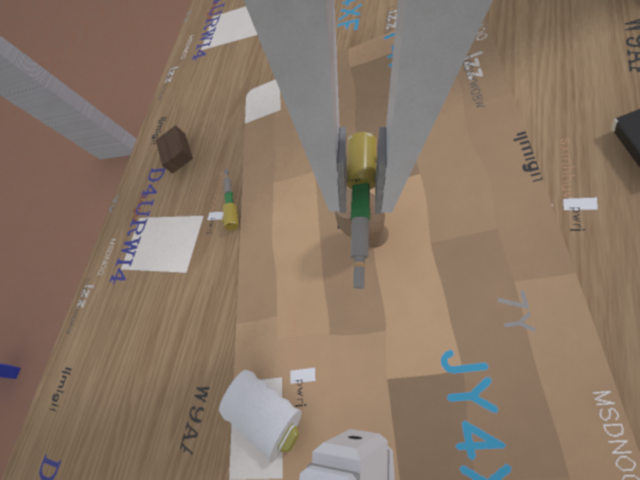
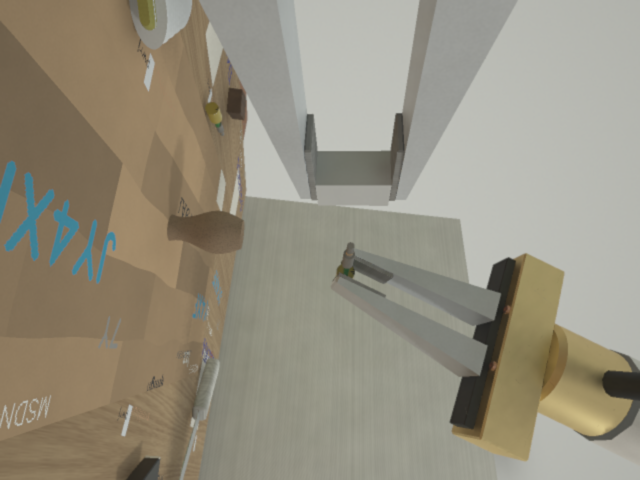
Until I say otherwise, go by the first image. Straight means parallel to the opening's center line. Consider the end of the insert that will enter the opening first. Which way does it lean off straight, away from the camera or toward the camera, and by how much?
Toward the camera, 4.7°

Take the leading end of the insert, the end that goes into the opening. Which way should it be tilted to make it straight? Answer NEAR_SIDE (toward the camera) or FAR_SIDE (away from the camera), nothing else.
FAR_SIDE

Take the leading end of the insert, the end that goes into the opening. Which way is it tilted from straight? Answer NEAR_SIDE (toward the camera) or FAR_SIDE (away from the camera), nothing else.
NEAR_SIDE
